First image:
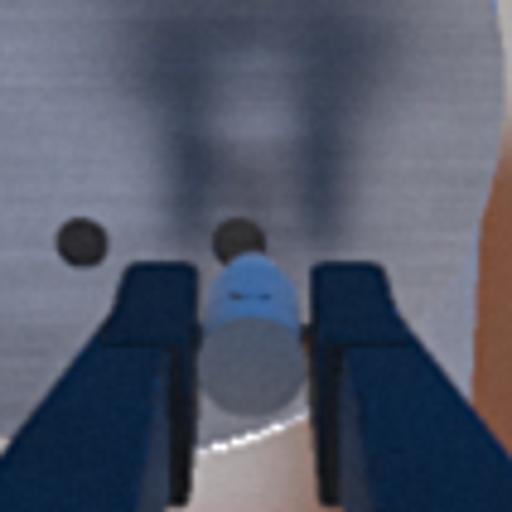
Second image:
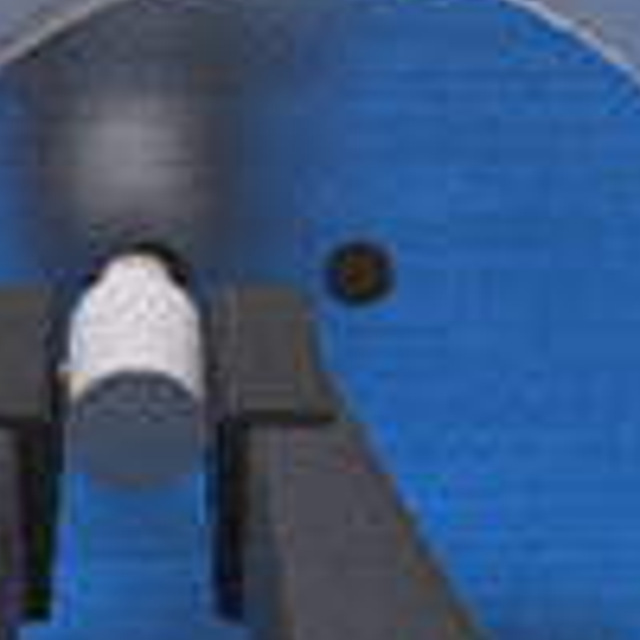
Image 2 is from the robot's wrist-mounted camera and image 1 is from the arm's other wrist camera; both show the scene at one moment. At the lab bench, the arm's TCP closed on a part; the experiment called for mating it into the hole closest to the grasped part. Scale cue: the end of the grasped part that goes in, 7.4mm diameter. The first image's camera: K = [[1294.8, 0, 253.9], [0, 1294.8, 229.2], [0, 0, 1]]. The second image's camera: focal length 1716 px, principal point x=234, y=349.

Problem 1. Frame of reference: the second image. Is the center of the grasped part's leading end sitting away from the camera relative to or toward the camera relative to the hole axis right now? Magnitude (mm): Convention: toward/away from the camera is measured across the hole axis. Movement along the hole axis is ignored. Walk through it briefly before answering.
The second image: tip at x=135, y=286, hole at x=153, y=274
The first image: tip at x=252, y=278, hole at x=238, y=243
Let g be the gap along the axis, d the offset away from the second image's camera, and s the offset to the right in the second image
s ≈ -2.0 mm
In the second image it looks 1.1 mm out along the axis: 0.34 g + 0.94 d + 0.01 s = 1.1
In the first image it looks 4.7 mm out along the axis: 0.31 g - 0.95 d + 0.07 s = 4.7
Solving: g = 9.1 mm, d = -2.1 mm
Final answer: Toward, 2.1 mm
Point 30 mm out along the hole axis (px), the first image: x=235, y=319
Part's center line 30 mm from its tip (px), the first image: x=251, y=357
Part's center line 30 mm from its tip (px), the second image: x=136, y=416
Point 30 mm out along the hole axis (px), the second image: x=158, y=385
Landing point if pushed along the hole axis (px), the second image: x=135, y=256
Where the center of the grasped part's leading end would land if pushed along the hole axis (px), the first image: x=252, y=257

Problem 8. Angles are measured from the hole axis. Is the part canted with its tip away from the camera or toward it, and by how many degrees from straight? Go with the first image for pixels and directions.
Tip away from the camera, 2°

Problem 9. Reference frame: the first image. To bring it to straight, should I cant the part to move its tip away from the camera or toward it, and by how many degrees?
Tip toward the camera, 2°
